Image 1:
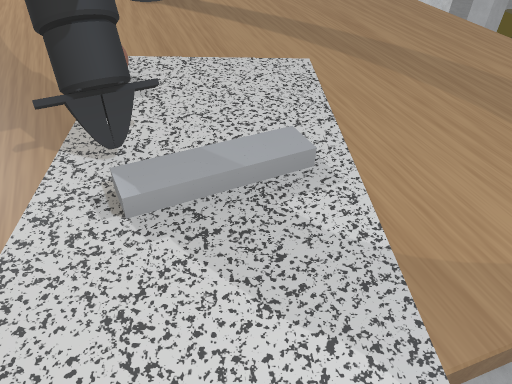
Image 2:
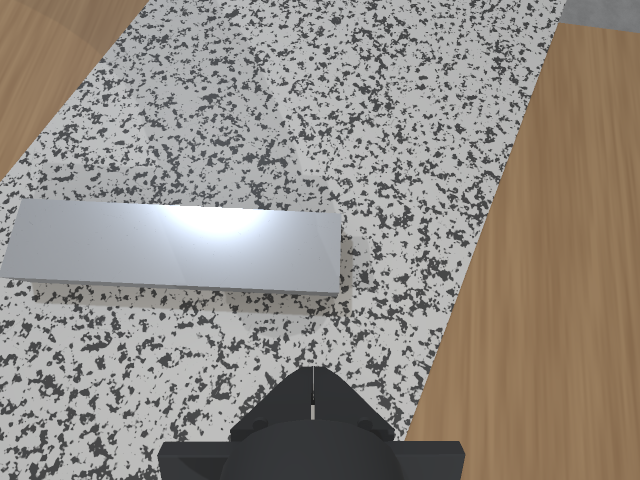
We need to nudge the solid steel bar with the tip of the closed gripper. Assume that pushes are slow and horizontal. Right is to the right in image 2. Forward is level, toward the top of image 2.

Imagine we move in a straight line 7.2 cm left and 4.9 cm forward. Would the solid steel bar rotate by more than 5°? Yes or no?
No
